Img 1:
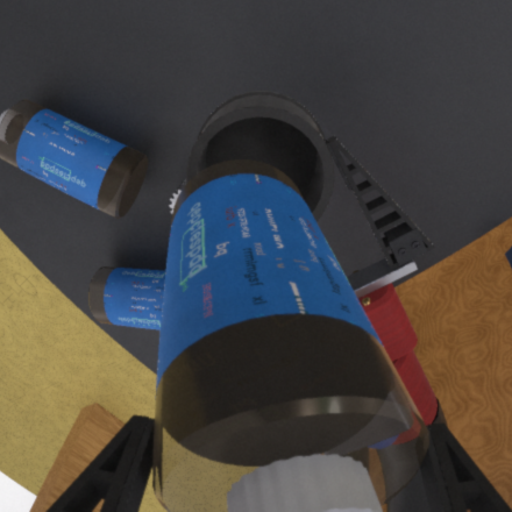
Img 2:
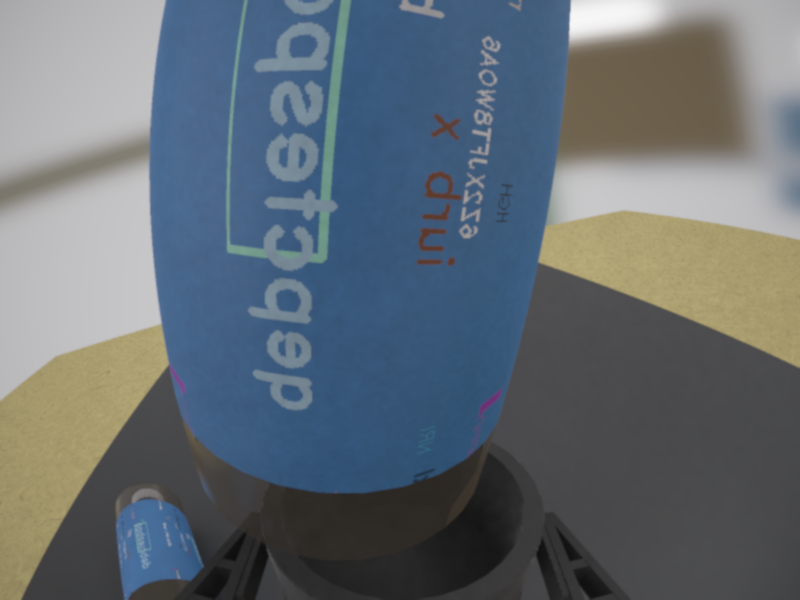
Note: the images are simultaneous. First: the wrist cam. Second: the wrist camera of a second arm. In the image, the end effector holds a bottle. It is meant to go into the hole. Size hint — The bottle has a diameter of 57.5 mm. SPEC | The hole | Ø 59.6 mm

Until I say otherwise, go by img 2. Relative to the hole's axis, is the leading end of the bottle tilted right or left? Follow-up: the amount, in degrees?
5° left
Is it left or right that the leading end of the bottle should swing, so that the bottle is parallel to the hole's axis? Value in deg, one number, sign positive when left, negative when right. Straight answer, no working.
-5
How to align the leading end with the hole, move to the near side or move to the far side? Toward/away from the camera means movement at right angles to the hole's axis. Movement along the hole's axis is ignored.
Far side
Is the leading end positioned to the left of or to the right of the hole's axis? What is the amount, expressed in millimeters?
13.5 mm left
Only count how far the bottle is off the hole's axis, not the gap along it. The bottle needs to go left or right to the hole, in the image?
Right
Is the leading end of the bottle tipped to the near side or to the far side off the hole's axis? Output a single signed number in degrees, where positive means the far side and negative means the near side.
6
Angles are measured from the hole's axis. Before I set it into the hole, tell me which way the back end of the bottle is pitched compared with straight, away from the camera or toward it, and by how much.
Toward the camera by 6°
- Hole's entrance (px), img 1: (260, 180)
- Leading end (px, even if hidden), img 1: (239, 221)
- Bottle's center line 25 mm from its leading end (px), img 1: (245, 250)
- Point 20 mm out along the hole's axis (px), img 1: (259, 195)
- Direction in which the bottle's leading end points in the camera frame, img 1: [-0.17, -0.32, 0.93]
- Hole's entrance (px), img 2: (402, 496)
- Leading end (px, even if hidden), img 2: (338, 442)
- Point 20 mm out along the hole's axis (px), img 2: (402, 432)
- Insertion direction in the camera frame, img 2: [0.00, 0.96, 0.27]
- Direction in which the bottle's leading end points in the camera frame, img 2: [-0.10, 0.93, 0.36]
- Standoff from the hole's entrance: 21.4 mm
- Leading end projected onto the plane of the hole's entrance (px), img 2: (346, 512)
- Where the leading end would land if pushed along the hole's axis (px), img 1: (242, 202)
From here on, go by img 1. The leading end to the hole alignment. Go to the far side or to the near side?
Near side
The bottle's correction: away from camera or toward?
Toward the camera.
